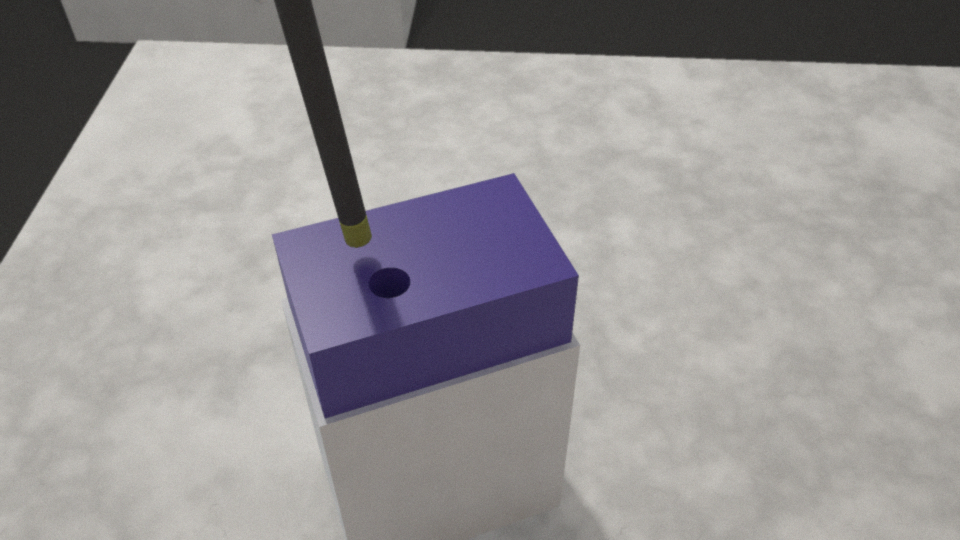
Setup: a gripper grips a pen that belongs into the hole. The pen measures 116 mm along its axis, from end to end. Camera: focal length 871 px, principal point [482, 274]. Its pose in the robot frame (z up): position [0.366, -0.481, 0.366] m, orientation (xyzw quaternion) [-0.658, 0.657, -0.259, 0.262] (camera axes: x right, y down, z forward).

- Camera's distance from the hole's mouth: 29.0 cm
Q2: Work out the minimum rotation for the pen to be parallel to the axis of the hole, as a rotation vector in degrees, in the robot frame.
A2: [4, 4, 0]
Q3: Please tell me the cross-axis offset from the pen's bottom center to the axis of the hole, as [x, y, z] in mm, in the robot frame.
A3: [-12.6, -10.7, 0.0]
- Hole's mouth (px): [389, 282]
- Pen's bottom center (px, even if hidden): [358, 239]
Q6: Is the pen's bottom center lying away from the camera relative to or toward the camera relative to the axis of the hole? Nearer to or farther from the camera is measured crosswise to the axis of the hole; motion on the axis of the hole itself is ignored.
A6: Away
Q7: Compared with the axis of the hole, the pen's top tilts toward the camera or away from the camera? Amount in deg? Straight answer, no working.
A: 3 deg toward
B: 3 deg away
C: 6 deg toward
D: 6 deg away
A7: A
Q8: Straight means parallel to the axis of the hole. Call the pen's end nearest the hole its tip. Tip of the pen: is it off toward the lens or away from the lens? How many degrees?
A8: Away from the lens, 3°
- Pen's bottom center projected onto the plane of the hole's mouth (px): [361, 255]
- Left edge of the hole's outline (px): [368, 285]
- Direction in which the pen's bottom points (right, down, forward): [0.07, 0.64, 0.77]
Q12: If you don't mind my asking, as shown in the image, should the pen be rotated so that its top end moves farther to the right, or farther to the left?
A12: Its top end should move 5° farther to the right.
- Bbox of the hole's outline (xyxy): [368, 267, 410, 298]
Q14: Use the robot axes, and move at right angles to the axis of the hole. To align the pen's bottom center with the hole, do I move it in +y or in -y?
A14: -y
